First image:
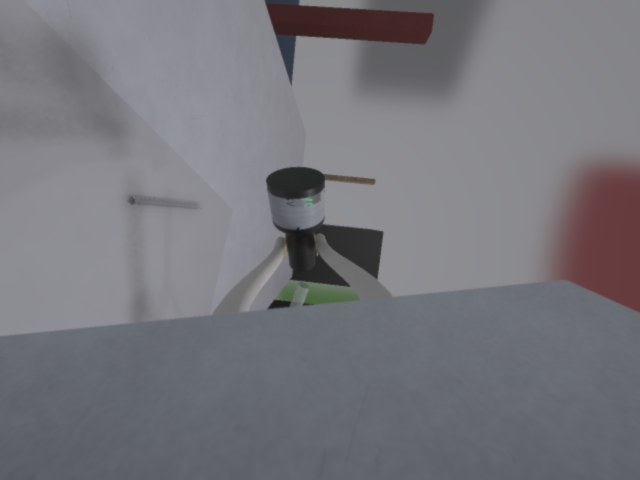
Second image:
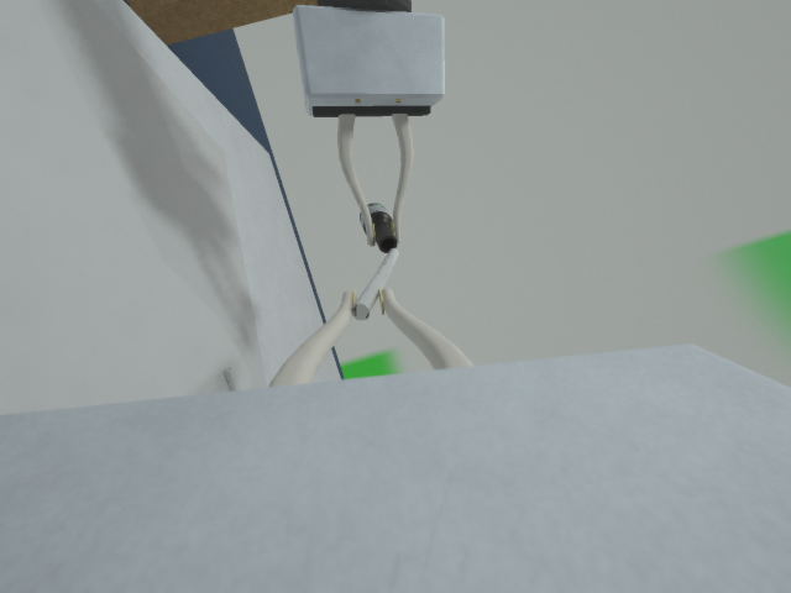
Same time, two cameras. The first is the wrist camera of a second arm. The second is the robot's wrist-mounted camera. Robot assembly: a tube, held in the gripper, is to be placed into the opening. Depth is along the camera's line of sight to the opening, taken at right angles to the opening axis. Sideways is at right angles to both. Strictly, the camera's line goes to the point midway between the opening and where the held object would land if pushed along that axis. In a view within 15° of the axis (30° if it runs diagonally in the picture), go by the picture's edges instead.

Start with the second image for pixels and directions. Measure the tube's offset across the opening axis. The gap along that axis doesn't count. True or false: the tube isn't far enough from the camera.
True

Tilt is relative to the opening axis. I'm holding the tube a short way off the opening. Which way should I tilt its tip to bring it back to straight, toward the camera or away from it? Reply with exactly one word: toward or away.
toward

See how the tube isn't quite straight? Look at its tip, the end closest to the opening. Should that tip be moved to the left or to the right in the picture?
Left

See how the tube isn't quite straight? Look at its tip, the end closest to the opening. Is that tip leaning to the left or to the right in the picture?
Right
